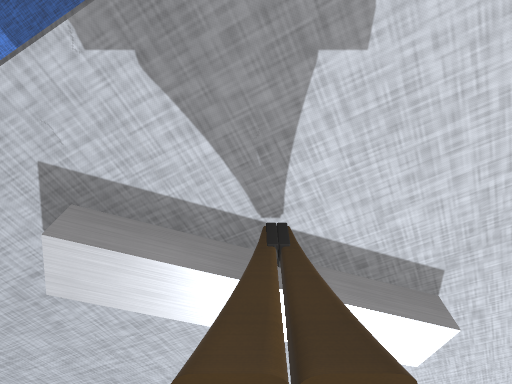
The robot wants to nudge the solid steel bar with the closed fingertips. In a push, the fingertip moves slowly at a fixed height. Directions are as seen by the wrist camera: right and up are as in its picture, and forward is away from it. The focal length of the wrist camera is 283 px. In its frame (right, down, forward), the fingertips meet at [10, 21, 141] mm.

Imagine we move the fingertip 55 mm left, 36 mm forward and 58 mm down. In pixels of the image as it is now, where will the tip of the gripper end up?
[183, 318]

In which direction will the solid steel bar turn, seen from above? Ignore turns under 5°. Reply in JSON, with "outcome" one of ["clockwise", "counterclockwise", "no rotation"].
{"outcome": "counterclockwise"}
